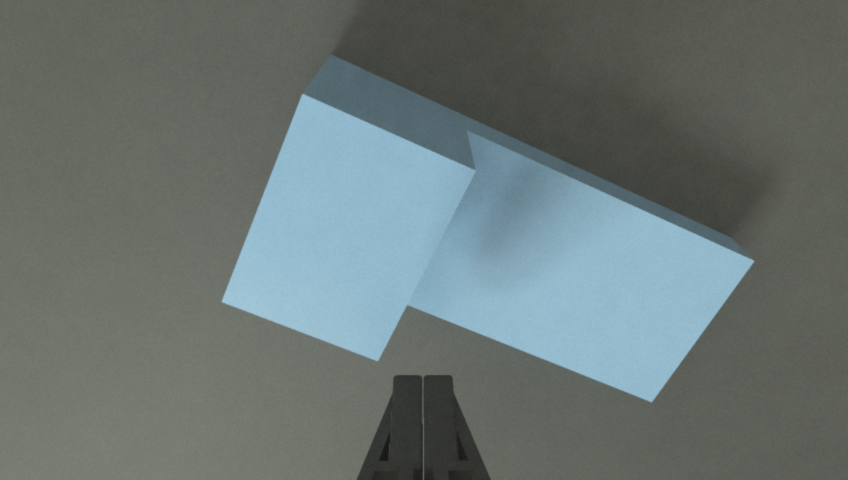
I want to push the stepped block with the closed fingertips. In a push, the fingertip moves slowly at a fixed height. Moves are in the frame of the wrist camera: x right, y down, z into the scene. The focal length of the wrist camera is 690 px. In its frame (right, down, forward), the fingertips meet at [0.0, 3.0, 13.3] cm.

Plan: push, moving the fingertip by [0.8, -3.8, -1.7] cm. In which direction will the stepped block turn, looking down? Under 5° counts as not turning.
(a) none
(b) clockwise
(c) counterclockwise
a
